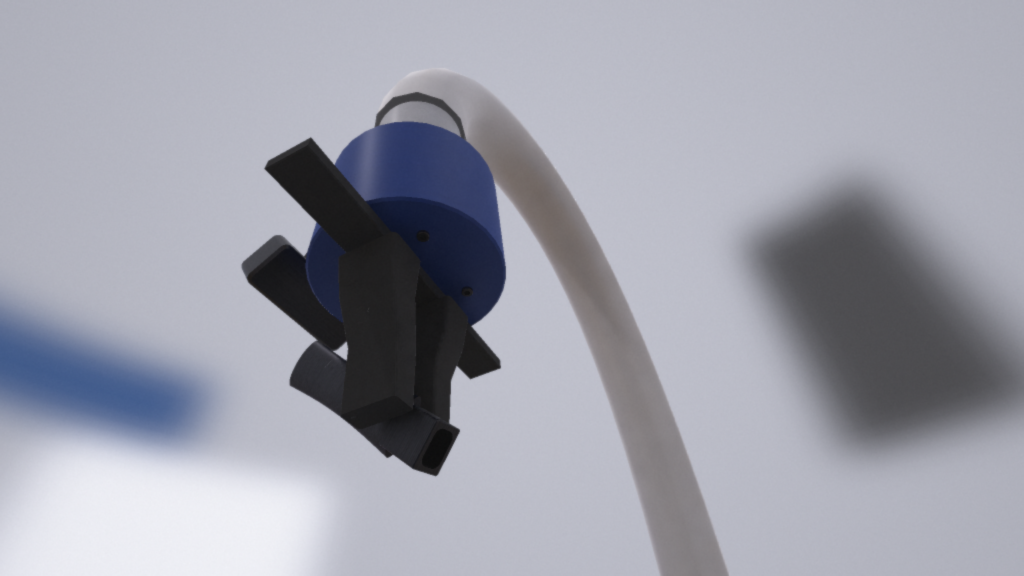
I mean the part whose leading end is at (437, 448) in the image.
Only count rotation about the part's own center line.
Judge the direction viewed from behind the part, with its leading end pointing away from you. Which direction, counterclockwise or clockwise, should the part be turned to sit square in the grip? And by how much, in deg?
counterclockwise, 10°
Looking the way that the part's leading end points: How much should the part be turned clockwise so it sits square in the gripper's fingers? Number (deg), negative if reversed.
-10
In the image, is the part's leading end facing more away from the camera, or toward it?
toward
